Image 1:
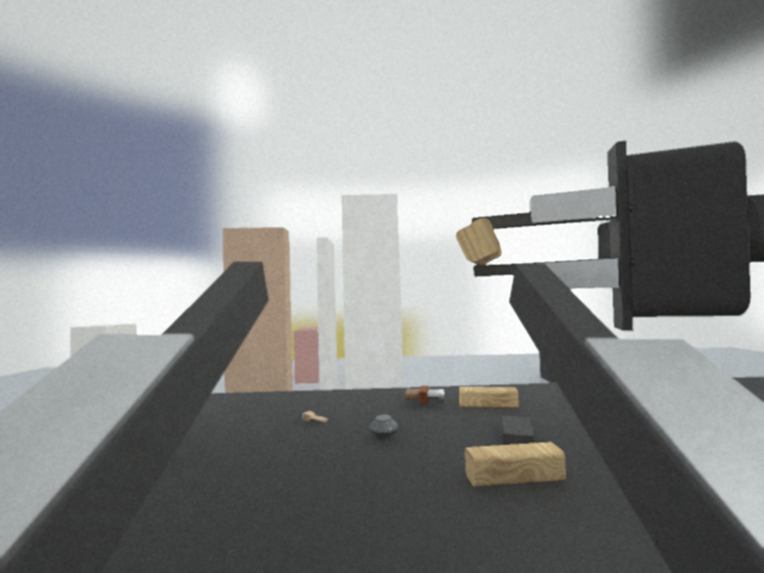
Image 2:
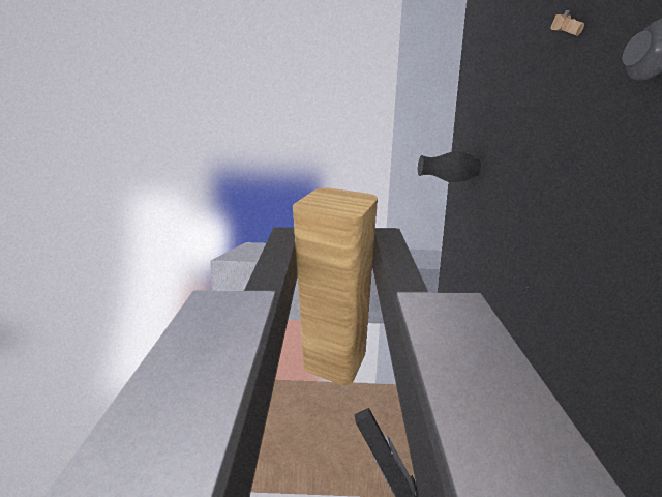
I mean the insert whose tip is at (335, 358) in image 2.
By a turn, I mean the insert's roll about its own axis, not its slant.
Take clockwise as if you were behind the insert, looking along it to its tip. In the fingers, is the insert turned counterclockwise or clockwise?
Clockwise
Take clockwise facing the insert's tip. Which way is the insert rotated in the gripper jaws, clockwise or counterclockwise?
Counterclockwise
